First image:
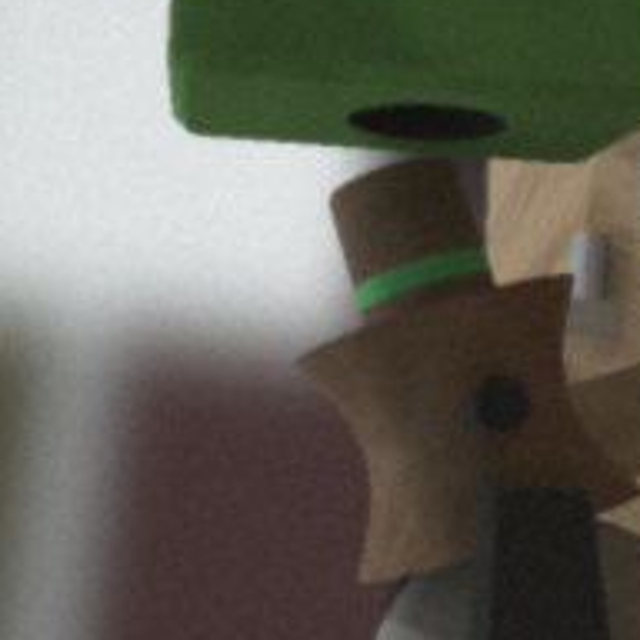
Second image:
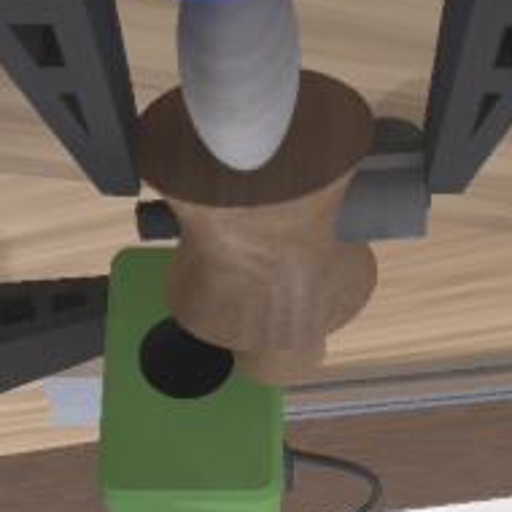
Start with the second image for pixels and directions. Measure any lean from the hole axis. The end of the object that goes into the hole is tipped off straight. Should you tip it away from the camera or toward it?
away

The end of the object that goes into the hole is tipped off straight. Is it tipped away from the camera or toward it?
toward

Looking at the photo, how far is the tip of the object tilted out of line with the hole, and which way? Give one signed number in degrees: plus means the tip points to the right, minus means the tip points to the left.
6°

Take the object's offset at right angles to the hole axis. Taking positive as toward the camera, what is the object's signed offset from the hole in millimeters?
+1.4 mm

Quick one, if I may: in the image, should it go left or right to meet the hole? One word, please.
left
